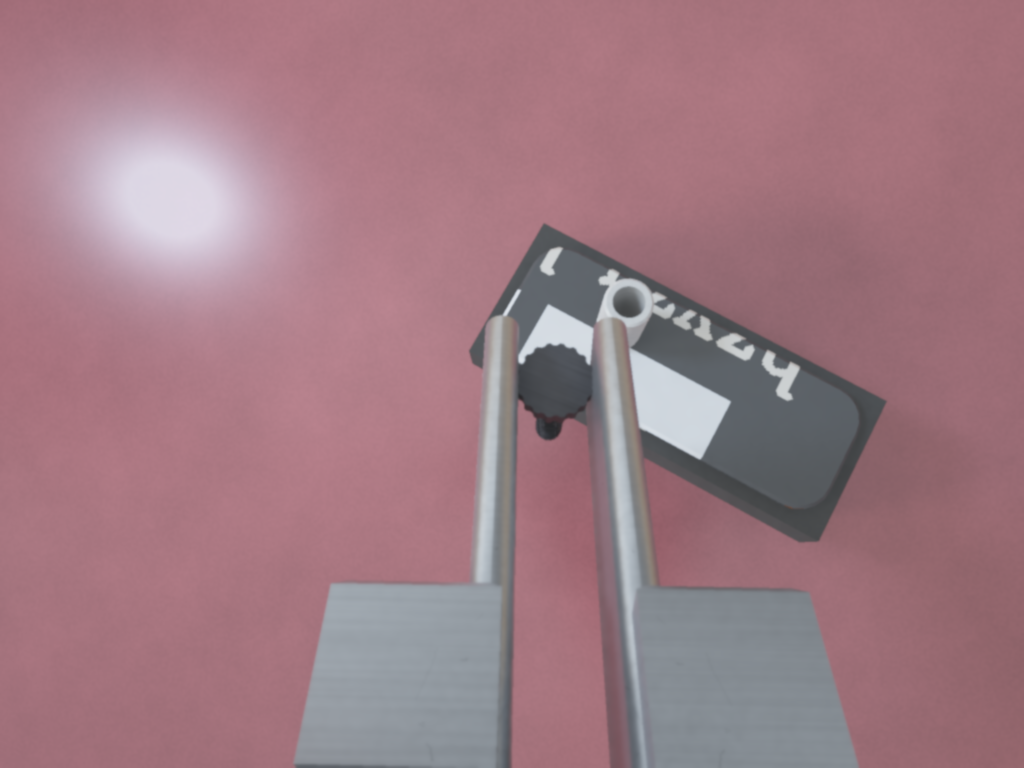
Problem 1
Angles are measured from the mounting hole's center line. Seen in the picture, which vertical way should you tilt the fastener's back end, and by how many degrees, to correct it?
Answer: Down, 6°
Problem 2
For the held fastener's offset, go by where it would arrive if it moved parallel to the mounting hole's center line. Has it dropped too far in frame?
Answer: Yes
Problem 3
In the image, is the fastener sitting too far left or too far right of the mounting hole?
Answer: Left
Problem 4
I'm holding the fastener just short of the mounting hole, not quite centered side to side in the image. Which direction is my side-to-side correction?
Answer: Rightward.
